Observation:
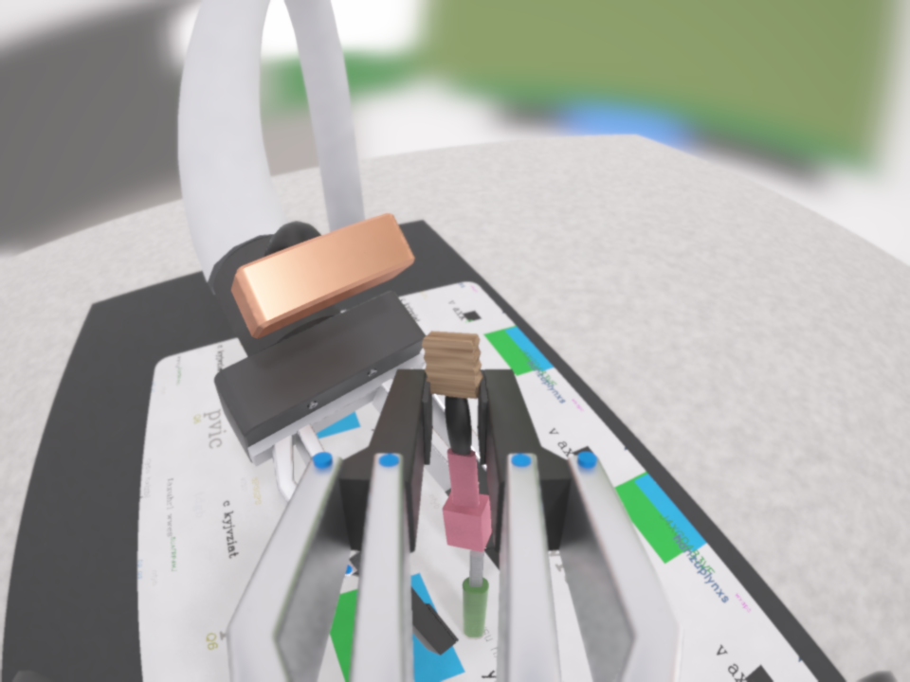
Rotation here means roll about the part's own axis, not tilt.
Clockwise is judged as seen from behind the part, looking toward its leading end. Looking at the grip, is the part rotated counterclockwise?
no

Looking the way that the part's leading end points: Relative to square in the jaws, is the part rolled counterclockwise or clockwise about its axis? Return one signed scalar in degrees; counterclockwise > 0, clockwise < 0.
-19.9

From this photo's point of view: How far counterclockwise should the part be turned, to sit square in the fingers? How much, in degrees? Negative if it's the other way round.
+19.9

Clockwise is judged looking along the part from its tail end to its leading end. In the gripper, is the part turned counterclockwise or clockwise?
clockwise
